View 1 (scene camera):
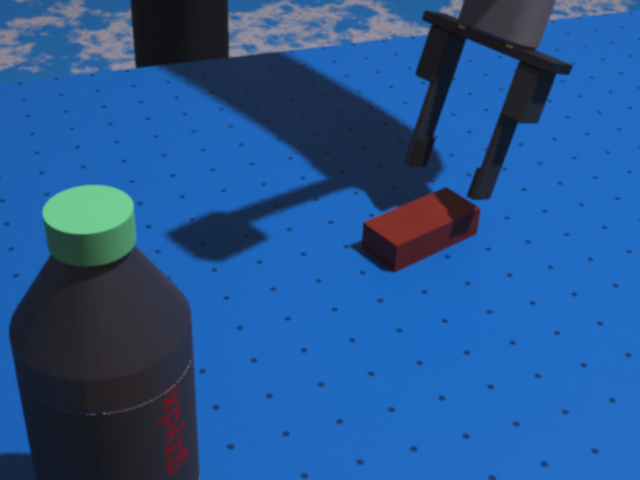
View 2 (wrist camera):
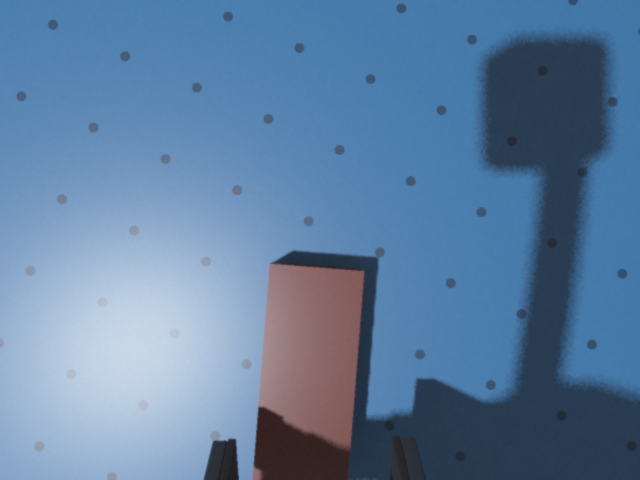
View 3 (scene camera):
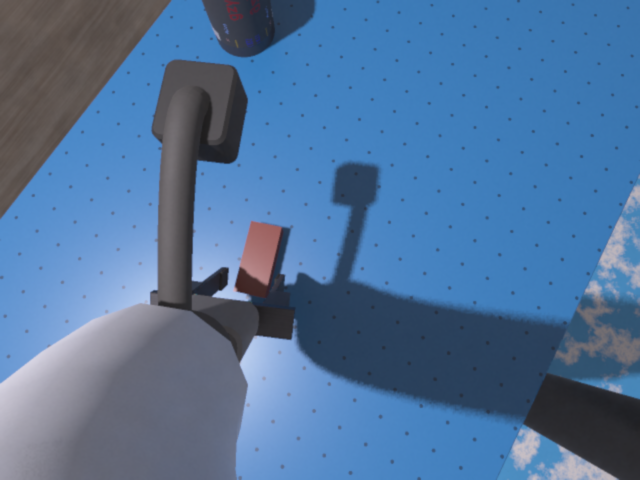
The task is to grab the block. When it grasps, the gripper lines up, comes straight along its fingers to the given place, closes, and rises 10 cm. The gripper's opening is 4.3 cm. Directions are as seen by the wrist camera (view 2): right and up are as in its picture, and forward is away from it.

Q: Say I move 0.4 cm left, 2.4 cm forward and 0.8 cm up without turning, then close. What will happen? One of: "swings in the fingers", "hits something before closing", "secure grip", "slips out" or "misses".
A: secure grip

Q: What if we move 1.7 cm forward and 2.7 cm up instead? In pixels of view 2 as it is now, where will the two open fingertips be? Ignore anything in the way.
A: (246, 353) and (383, 351)
